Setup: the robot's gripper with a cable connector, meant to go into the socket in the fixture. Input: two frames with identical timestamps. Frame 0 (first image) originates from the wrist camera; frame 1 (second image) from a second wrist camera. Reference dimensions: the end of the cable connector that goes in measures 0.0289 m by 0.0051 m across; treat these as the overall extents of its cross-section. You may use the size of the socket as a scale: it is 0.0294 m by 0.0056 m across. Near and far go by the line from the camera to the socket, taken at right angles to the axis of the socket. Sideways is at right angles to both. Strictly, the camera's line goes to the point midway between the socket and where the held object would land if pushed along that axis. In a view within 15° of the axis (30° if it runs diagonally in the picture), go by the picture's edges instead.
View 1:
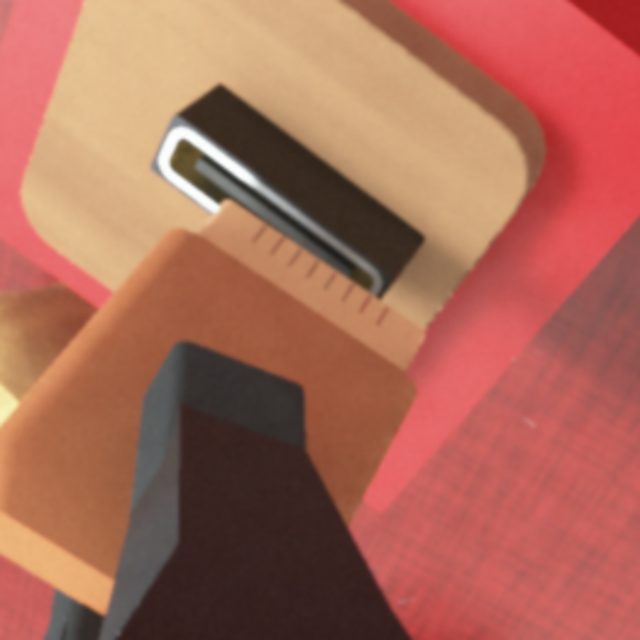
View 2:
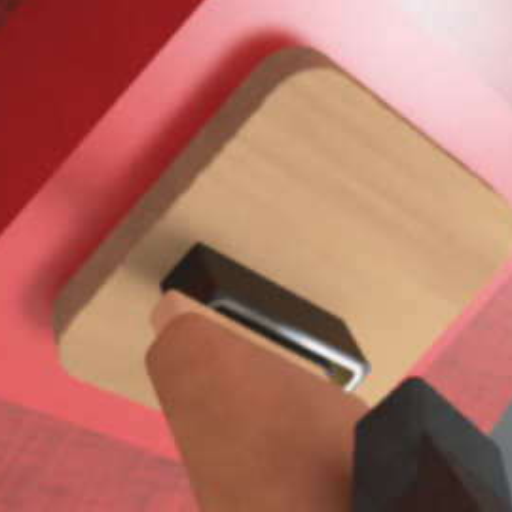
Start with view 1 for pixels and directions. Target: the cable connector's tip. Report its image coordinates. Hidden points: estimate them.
(321, 277)
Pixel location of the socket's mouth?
(270, 222)
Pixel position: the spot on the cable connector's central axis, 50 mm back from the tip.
(108, 589)
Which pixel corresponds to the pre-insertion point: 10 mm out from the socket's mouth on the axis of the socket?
(233, 258)
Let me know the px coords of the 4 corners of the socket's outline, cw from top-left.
(180, 132), (378, 279), (357, 309), (164, 166)
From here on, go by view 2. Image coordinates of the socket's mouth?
(280, 354)
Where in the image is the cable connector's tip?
(240, 345)
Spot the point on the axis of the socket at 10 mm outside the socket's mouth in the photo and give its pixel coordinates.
(303, 403)
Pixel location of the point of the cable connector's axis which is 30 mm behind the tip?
(325, 495)
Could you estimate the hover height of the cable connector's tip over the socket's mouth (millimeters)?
3 mm
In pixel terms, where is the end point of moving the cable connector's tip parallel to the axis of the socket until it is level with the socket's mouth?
(235, 332)
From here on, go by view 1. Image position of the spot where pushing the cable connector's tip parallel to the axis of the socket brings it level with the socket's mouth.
(330, 266)
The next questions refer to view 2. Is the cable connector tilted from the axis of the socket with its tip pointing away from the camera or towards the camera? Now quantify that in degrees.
Away, 7°
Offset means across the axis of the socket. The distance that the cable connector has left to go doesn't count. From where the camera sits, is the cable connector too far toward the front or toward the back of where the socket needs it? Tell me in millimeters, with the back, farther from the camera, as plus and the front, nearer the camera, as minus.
-8 mm
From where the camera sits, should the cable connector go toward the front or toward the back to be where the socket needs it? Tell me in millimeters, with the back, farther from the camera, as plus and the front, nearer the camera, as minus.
+8 mm
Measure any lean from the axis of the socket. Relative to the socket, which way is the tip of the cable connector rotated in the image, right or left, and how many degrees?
Left, 4 degrees
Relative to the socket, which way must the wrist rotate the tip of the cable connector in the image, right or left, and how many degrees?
Right, 4 degrees
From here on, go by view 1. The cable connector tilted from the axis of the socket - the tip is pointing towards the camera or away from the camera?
Towards
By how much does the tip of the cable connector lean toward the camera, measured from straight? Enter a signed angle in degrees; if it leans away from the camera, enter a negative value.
7°
